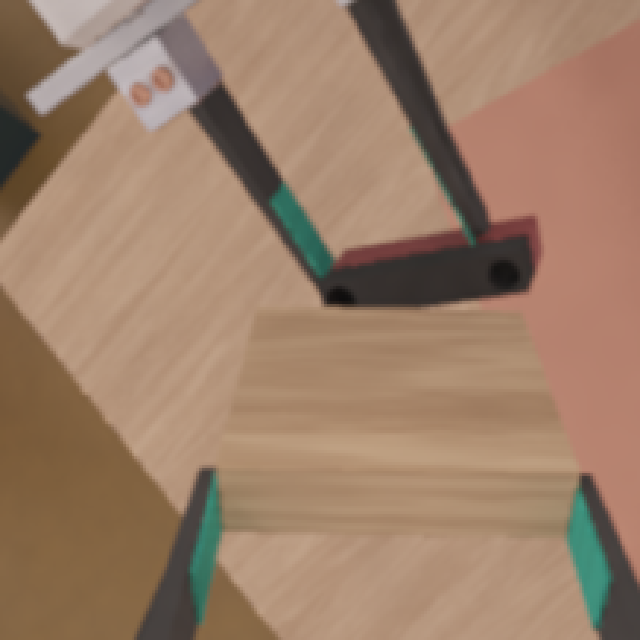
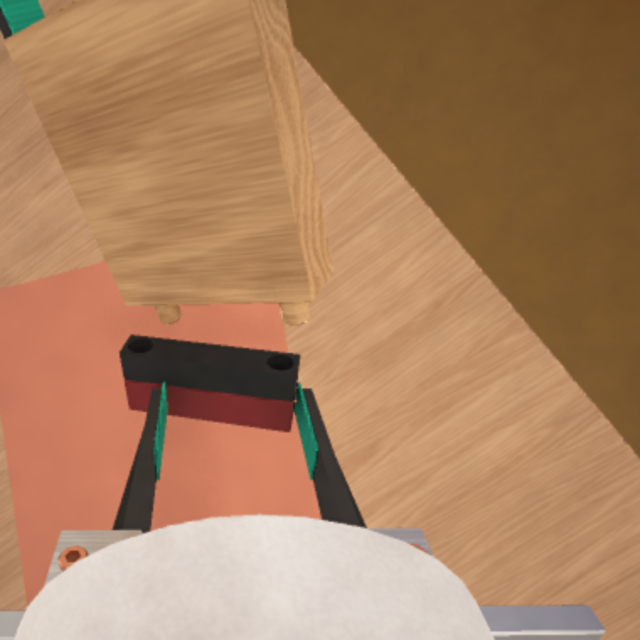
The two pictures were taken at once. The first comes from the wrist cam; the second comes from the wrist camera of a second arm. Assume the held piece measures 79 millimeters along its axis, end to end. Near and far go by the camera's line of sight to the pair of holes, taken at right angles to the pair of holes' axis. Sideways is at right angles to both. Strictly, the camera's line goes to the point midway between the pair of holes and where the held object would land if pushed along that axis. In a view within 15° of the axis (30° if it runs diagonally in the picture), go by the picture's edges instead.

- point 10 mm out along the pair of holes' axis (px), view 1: [409, 306]
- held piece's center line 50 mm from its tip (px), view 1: [392, 421]
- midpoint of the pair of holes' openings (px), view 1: [419, 288]
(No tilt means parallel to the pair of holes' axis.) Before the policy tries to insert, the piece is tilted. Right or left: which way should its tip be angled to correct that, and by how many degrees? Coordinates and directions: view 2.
Left, 16.8 degrees
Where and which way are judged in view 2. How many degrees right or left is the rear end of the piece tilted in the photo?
16.8° left.
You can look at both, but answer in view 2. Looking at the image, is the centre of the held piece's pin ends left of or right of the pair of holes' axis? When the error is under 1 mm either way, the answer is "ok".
right
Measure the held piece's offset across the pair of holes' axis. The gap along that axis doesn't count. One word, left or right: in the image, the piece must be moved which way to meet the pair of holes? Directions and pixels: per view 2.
left
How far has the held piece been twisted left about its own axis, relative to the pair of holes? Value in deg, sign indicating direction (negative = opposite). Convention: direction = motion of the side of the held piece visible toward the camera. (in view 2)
17.5
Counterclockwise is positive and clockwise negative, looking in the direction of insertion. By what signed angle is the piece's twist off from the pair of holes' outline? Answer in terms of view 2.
-17.5°
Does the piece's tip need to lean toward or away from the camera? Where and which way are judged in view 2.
It needs to lean away from the camera.
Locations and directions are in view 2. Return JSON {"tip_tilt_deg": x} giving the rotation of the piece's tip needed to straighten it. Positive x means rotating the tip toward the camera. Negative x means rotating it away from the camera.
{"tip_tilt_deg": -4.4}
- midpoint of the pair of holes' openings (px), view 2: [209, 353]
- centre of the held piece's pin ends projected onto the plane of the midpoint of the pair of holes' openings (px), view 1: [399, 300]
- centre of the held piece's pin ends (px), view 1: [387, 321]
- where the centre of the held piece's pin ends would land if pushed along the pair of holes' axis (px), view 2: [229, 351]
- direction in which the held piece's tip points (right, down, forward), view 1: [0.01, -0.59, 0.81]
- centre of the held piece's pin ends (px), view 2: [229, 319]
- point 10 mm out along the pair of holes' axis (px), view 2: [208, 326]
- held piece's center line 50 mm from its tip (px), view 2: [169, 136]
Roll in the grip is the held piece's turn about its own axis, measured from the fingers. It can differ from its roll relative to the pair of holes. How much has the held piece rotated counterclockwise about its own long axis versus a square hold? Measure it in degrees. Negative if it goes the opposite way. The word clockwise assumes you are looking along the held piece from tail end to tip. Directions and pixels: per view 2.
0.0
